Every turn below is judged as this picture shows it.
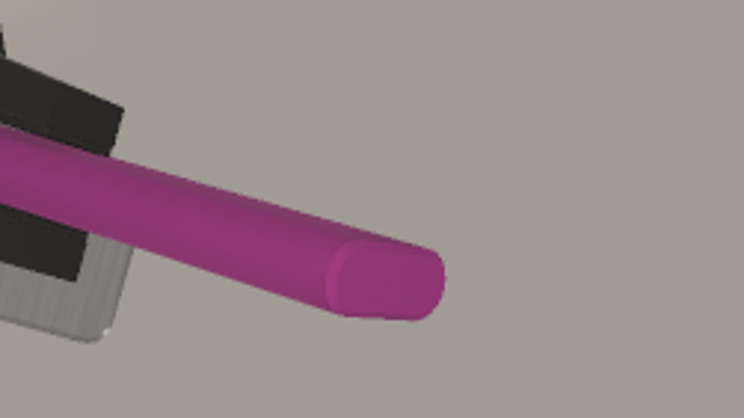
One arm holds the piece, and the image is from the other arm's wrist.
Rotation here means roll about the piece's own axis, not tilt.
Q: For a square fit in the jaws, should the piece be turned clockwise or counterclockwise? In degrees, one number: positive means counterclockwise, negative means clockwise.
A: -9

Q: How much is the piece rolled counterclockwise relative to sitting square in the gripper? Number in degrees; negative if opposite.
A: 9
